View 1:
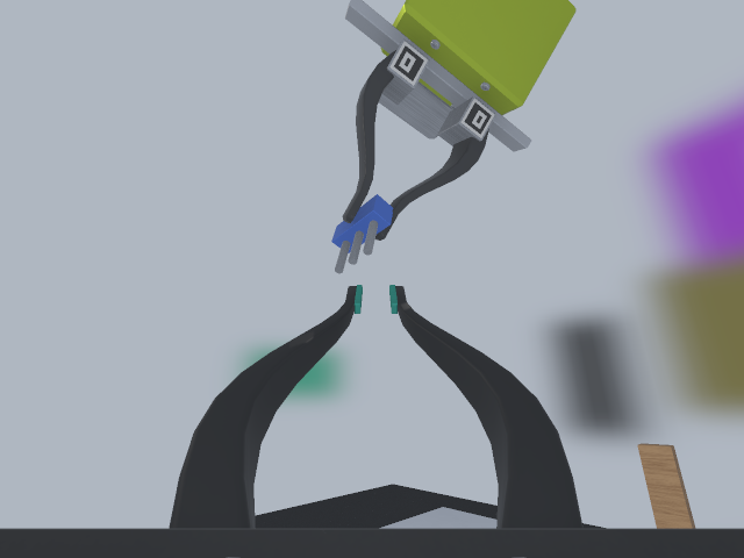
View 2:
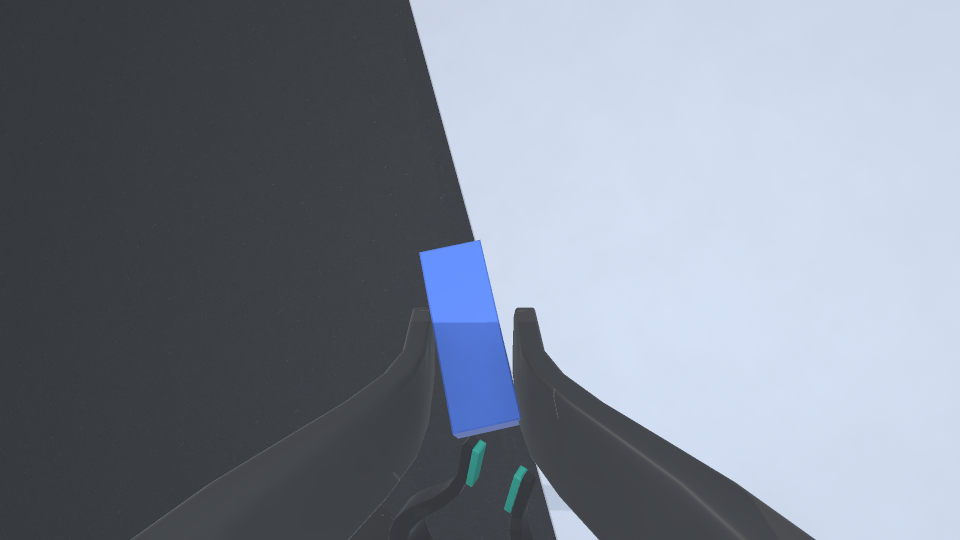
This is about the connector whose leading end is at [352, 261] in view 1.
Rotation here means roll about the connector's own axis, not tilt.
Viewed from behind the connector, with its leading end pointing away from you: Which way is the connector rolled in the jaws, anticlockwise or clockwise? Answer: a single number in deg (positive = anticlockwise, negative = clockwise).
12
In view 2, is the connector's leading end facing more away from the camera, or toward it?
away
